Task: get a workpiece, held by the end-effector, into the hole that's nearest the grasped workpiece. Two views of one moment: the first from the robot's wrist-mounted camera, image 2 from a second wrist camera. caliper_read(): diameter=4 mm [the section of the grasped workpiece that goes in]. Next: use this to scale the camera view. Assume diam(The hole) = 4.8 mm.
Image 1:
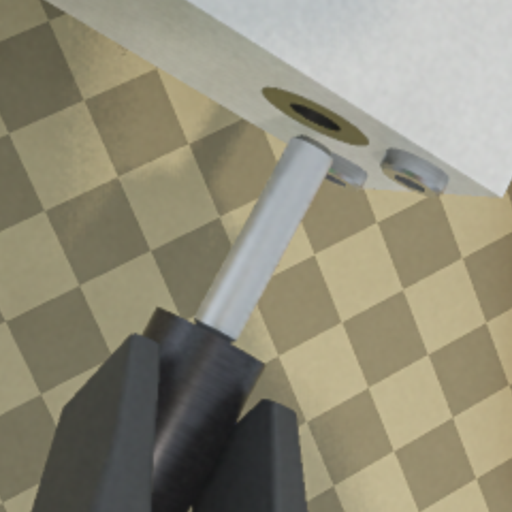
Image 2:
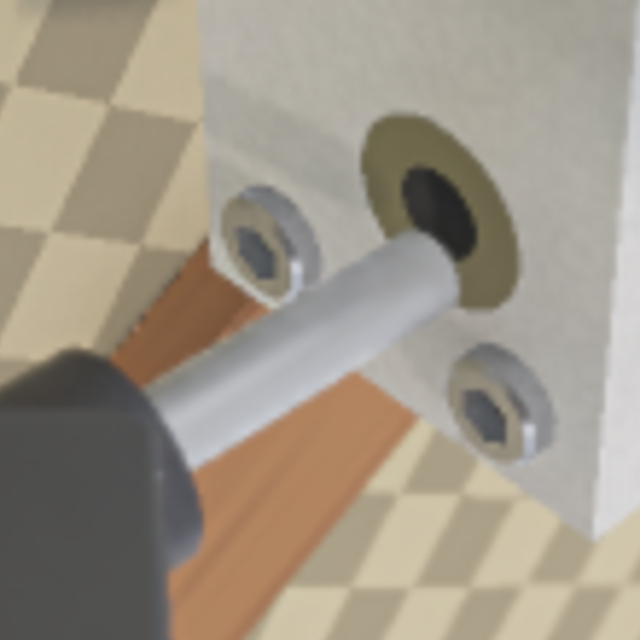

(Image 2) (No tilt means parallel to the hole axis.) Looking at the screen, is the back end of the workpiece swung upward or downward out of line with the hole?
upward
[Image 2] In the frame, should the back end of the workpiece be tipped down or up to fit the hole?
down
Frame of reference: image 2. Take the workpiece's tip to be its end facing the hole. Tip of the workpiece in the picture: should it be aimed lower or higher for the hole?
higher
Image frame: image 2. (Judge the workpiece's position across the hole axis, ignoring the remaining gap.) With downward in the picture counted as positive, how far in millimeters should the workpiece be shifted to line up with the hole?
-1.8 mm
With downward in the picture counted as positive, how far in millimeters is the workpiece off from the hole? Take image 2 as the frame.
+1.8 mm
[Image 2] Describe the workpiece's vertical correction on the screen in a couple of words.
Move it up
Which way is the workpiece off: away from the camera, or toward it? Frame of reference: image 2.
toward
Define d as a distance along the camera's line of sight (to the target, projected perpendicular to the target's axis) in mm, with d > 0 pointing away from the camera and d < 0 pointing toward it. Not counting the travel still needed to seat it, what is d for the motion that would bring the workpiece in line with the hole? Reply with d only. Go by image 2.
1.2
